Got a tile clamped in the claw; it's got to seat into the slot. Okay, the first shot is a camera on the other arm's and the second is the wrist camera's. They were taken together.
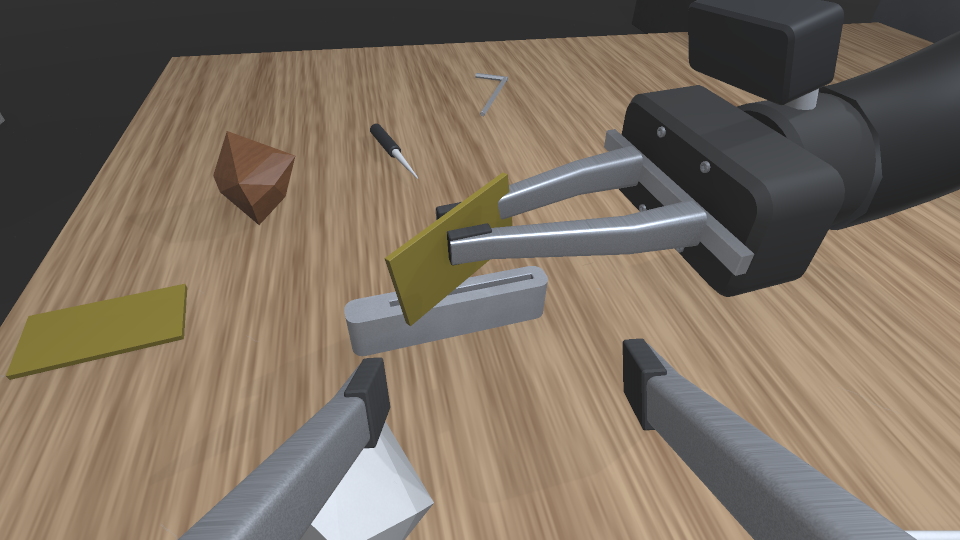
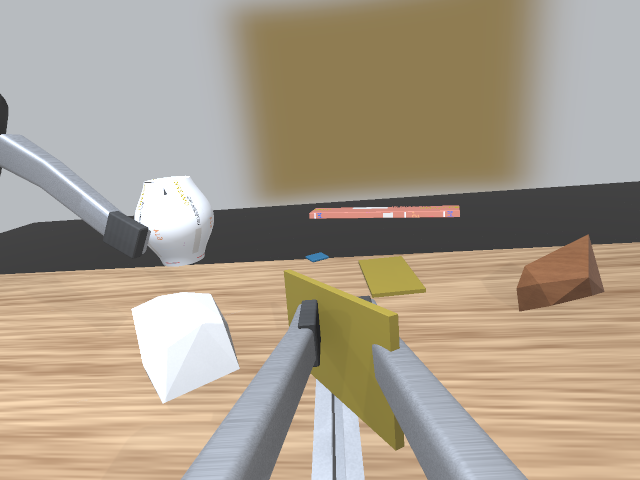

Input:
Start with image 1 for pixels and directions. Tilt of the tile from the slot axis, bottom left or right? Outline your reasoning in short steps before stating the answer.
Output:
Bottom at [463, 278]
30 mm back along its center line: [453, 228]
If it were straight, that would be at [463, 226]
The difference has a component of 10.1 px left
At about 2.35 px/mm, that's 10.1 / 2.35 = 4.3 mm
Its upper end leans asin(4.3 / 30) = 8° that way, so its bottom points right
=> Right

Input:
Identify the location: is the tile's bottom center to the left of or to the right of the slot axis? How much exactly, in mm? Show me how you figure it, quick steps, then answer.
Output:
Bottom at [463, 278], slot at [463, 289]
Gap along the axis ≈ 6.7 mm
Pushed straight in, it lands at [463, 289]
Its miss has a component of 0.0 px left
Scale that way ≈ 2.11 px/mm
Offset = 0.0 / 2.11 = 0.0 mm
=> 0.0 mm

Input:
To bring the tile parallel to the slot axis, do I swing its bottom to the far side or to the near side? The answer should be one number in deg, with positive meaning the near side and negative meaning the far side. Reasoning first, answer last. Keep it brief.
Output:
Bottom at [463, 278]
30 mm back along its center line: [453, 228]
If it were straight, that would be at [463, 226]
The difference has a component of 1.4 px to the near side
At about 1.4 px/mm, that's 1.4 / 1.4 = 1.0 mm
Its upper end leans asin(1.0 / 30) = 2° that way, so its bottom points to the far side
=> 2

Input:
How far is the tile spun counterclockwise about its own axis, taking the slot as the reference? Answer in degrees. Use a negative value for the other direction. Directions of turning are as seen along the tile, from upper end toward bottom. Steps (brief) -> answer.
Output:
Across its bottom, its midline runs from [408, 325] to [511, 238]
Matched to the slot, that would run from [390, 301] to [533, 257]
So it's rolled about 30° counterclockwise
=> 30

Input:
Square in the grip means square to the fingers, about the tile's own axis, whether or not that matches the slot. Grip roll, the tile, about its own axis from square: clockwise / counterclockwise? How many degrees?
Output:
30° counterclockwise
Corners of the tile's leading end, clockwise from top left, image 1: [406, 323], [509, 237], [514, 239], [410, 326]
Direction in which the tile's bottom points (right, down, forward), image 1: [0.12, 0.72, 0.68]
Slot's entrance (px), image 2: [336, 407]
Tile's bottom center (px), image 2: [335, 391]
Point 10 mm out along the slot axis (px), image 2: [334, 384]
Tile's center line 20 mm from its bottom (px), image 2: [331, 338]
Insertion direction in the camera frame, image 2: [0.09, 0.95, 0.29]
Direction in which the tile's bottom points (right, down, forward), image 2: [0.08, 0.99, 0.15]
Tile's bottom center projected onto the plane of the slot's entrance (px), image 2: [336, 407]
